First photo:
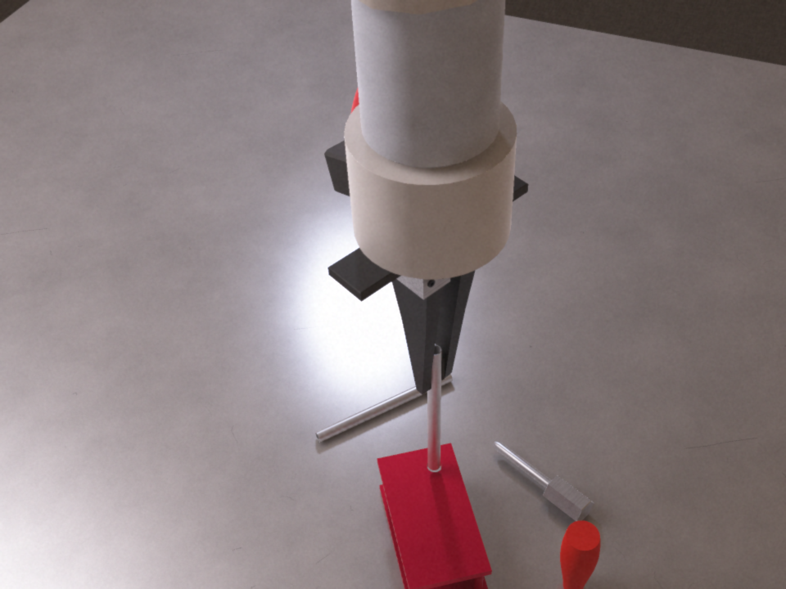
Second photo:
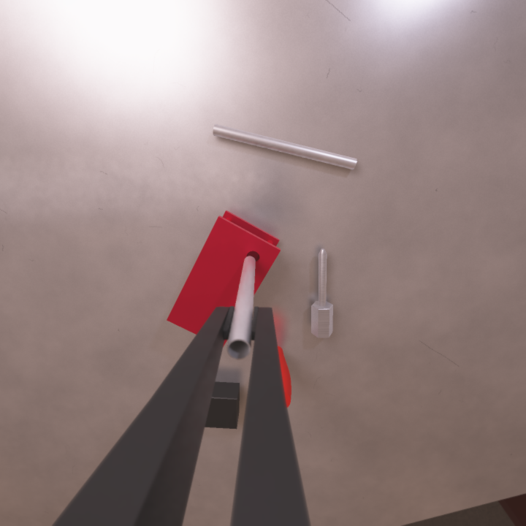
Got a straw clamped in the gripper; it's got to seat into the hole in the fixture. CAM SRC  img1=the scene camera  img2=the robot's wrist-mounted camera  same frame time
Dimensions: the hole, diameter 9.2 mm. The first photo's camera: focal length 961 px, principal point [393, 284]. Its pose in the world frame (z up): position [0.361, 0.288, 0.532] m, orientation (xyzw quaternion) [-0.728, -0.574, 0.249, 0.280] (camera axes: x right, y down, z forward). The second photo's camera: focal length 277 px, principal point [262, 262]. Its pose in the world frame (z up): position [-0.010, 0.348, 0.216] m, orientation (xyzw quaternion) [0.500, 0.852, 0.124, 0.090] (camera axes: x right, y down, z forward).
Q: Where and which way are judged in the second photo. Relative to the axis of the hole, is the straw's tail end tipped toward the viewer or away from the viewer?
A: Toward

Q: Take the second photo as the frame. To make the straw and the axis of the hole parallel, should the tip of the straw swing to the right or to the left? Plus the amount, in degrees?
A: Right, 2 degrees

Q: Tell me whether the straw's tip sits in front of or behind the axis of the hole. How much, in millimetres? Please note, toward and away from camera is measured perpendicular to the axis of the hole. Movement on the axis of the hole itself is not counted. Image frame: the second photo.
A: Behind, 2.0 mm

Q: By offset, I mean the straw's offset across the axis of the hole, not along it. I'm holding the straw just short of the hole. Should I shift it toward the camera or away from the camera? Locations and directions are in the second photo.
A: I should shift it toward the camera.

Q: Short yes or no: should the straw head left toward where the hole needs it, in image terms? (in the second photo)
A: No

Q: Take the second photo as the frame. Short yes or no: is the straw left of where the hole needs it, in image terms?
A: Yes

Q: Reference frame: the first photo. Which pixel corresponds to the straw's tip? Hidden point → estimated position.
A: [434, 465]

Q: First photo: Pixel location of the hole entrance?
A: [434, 465]

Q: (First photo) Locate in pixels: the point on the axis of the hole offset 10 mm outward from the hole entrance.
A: [434, 456]

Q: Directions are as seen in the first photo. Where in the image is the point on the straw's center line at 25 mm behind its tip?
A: [434, 439]

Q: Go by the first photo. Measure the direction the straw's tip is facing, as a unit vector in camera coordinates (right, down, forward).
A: [0.03, 0.73, 0.69]

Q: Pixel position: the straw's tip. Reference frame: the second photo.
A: [249, 261]

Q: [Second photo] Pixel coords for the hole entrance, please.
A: [252, 257]

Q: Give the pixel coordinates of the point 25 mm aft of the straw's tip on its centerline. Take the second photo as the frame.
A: [248, 273]

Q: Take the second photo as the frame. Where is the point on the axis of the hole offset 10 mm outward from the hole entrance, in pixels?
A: [251, 261]

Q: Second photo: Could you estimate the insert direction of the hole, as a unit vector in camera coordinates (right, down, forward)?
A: [0.03, -0.30, 0.95]

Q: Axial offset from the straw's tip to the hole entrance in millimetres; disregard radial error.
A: 4.1 mm

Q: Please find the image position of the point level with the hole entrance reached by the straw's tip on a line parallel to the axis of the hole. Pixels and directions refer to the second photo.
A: [250, 259]

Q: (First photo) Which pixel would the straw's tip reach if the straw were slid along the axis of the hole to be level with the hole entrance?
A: [434, 468]
